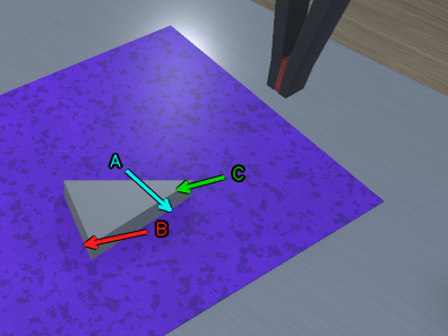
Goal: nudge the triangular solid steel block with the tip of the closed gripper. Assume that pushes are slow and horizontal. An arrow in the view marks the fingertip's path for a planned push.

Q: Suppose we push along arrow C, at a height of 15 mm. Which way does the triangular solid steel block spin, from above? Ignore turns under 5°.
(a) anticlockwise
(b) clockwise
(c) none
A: c
